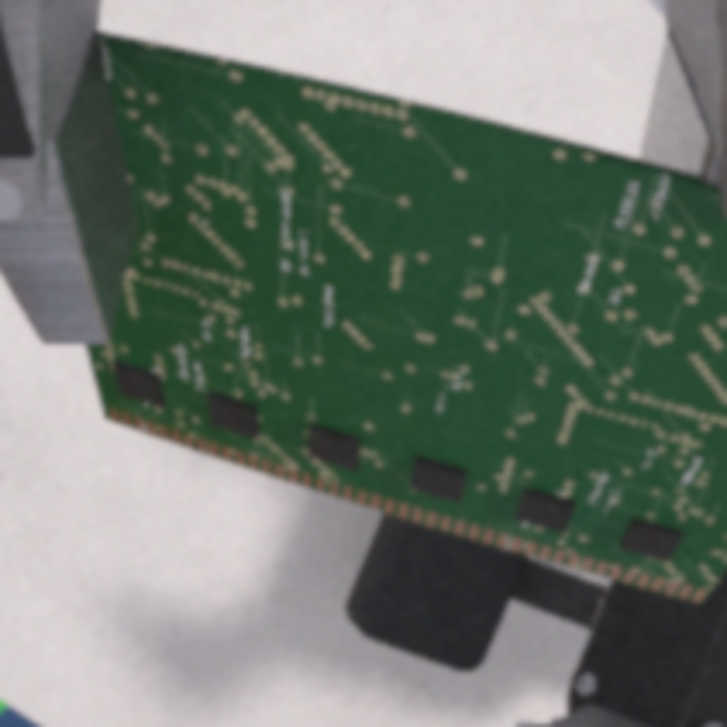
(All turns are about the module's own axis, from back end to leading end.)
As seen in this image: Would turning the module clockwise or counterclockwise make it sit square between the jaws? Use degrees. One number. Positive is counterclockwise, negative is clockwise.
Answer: +18
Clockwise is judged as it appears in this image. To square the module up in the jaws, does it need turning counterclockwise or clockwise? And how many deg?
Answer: Counterclockwise, 18 degrees
